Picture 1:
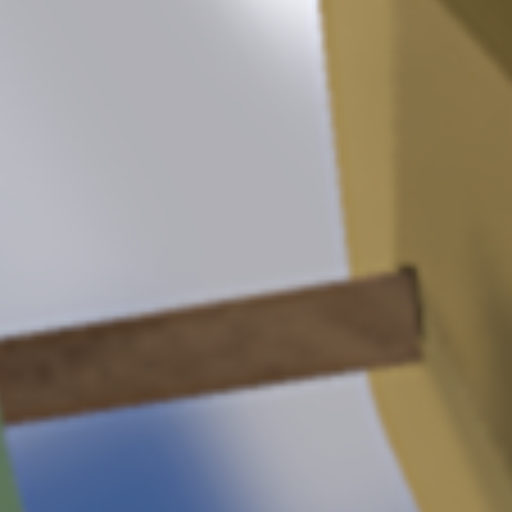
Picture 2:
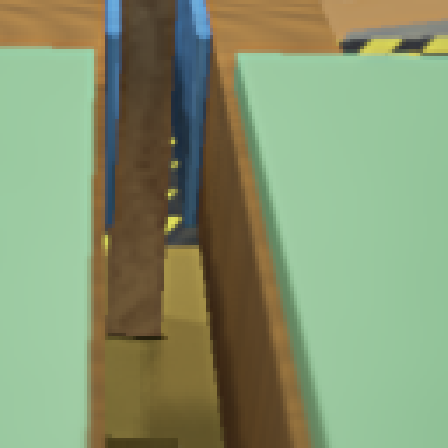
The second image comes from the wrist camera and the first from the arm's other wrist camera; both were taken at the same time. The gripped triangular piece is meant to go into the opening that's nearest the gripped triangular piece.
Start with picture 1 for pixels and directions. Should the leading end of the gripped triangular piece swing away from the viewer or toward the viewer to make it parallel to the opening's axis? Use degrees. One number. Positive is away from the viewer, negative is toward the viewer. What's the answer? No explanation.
0
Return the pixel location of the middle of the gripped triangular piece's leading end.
(408, 301)
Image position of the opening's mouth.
(411, 301)
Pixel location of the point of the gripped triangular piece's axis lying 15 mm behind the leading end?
(192, 337)
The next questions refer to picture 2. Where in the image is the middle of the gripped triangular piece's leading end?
(132, 326)
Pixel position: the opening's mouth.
(133, 327)
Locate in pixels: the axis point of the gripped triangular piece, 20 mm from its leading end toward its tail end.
(138, 199)
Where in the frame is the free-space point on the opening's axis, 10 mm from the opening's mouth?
(136, 266)
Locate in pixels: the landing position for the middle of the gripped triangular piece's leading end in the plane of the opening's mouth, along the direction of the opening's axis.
(132, 327)
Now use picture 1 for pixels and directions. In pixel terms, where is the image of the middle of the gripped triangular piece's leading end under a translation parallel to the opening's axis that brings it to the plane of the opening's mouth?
(410, 301)
